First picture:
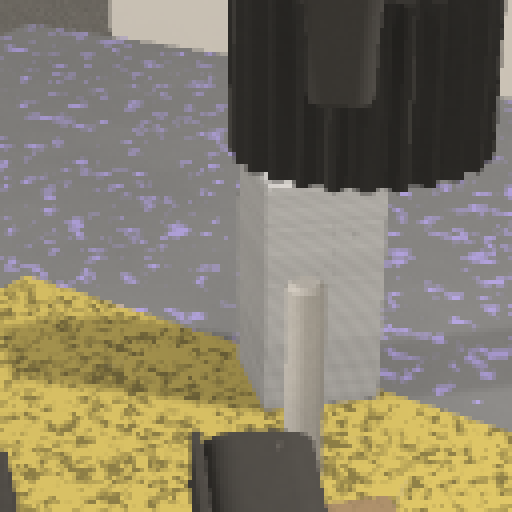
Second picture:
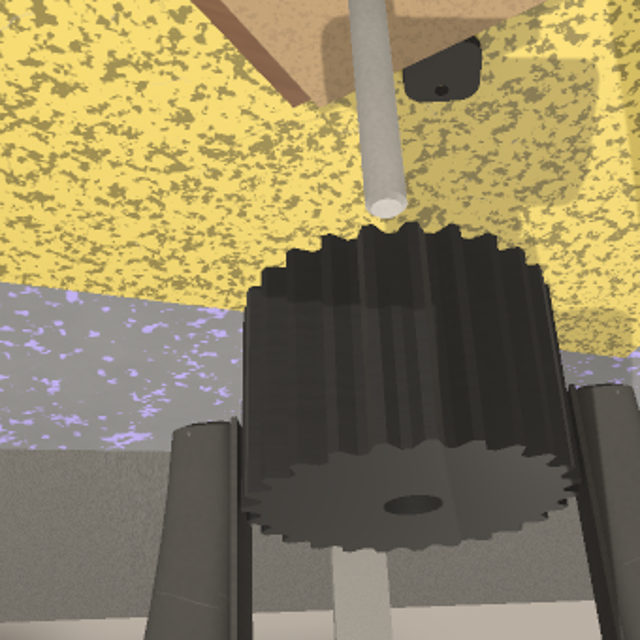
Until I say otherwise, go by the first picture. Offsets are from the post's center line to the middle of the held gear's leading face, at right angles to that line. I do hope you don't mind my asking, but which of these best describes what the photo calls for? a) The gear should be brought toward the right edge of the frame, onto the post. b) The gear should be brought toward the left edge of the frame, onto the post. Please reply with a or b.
b
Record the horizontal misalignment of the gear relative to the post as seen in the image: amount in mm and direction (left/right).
7 mm right
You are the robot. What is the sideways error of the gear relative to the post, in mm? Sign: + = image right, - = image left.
+7 mm
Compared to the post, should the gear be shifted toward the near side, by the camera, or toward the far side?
Toward the far side, 1 mm.
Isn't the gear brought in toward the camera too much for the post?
Yes
